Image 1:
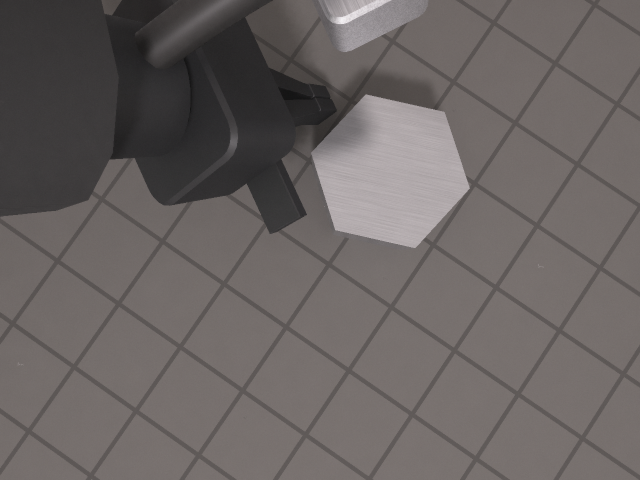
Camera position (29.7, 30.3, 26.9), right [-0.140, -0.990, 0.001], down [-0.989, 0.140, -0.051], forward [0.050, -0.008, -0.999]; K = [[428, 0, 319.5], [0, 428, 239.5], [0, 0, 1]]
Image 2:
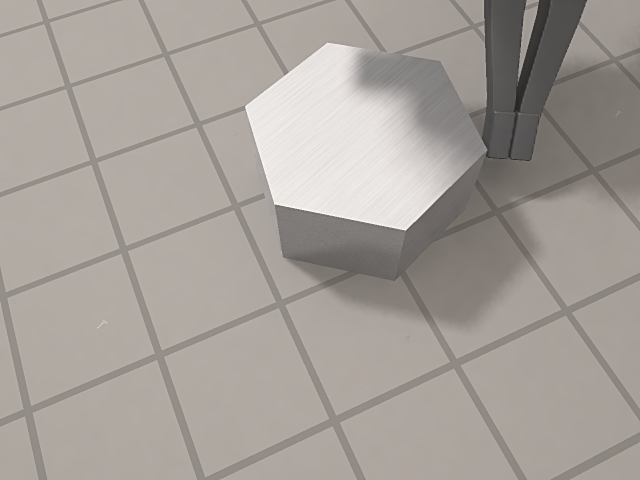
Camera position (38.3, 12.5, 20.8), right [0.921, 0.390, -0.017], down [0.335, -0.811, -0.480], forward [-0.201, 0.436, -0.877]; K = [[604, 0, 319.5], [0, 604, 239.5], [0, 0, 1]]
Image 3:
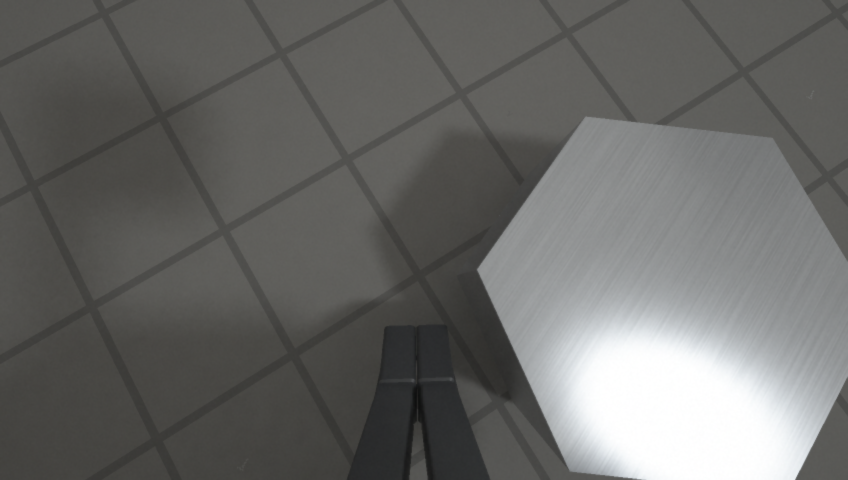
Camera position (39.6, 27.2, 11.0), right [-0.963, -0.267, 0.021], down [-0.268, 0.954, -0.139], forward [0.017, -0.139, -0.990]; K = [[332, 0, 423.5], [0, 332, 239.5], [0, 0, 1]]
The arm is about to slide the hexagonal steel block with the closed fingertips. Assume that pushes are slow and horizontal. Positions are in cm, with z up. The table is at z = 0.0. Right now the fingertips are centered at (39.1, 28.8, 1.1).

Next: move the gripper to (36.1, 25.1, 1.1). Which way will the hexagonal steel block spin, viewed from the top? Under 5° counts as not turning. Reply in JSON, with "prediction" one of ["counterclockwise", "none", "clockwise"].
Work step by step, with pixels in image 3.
The push goes from (416, 346) to (544, 249).
In image 3, it goes mostly right.
The center of mass is at (623, 290). Projected to the push's height, it's at (607, 290).
The push's line passes above the center of mass.
Pushing right, above the center of mass, turns it clockwise.
Answer: {"prediction": "clockwise"}

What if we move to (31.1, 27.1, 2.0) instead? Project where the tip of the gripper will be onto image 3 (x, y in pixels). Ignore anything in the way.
(724, 369)

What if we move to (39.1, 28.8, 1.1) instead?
(416, 344)
